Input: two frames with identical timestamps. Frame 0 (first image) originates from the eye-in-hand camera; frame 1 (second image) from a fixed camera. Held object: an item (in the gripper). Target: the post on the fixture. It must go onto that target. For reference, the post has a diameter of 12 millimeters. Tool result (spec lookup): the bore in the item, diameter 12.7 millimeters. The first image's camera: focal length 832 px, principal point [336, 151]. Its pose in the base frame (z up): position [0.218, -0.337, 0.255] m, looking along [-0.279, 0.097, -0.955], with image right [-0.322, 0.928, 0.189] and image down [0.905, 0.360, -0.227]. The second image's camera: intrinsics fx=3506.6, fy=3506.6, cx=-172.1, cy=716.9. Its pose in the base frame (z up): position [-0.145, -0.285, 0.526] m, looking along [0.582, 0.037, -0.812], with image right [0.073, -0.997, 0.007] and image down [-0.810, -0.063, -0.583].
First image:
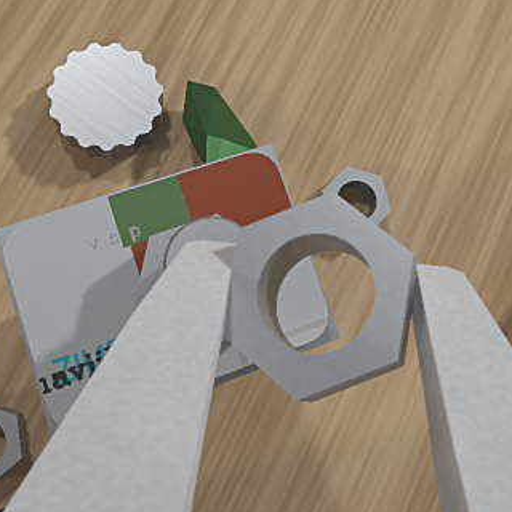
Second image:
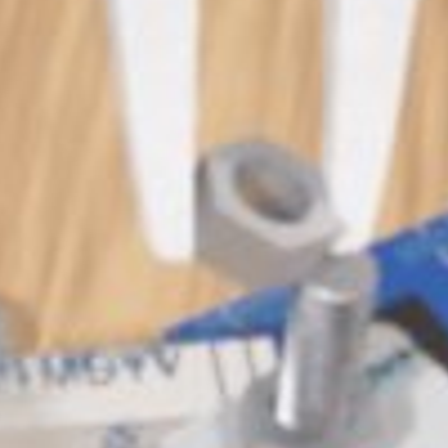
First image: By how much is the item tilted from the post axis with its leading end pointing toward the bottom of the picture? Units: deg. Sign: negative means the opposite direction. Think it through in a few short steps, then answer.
Leading end at [329, 304]
10 mm back along its center line: [315, 292]
If it were straight, that would be at [346, 299]
The difference has a component of 7.2 px toward the top of the picture
At about 9.6 px/mm, that's 7.2 / 9.6 = 0.8 mm
Its top leans asin(0.8 / 10) = 5° that way, so its leading end points toward the bottom of the picture
=> +5
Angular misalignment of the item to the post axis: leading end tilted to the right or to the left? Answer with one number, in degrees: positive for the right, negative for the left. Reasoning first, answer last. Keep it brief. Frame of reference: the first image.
Leading end at [329, 304]
10 mm back along its center line: [315, 292]
If it were straight, that would be at [346, 299]
The difference has a component of 30.0 px to the left
At about 9.32 px/mm, that's 30.0 / 9.32 = 3.2 mm
Its top leans asin(3.2 / 10) = 19° that way, so its leading end points to the right
=> +19
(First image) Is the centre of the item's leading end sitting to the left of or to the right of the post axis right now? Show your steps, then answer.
Leading end at [329, 304], post at [211, 263]
Gap along the axis ≈ 4.6 mm
Pushed straight on, it lands at [322, 306]
Its miss has a component of 111.7 px to the right
Scale that way ≈ 8.21 px/mm
Offset = 111.7 / 8.21 = 13.6 mm
=> Right
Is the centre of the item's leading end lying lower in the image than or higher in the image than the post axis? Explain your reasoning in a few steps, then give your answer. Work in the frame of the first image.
Leading end at [329, 304], post at [211, 263]
Gap along the axis ≈ 4.6 mm
Pushed straight on, it lands at [322, 306]
Its miss has a component of 41.6 px toward the bottom of the picture
Scale that way ≈ 8.32 px/mm
Offset = 41.6 / 8.32 = 5.0 mm
=> Lower
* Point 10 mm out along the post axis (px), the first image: [216, 254]
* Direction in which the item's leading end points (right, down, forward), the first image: [0.14, 0.30, 0.94]
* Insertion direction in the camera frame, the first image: [-0.19, 0.23, 0.96]
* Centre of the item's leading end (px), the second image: [241, 238]
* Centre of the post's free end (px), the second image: [338, 268]
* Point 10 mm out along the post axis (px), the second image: [347, 219]
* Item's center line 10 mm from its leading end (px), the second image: [271, 191]
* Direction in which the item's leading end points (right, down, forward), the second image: [-0.34, 0.56, 0.76]
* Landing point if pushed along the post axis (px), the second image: [238, 261]
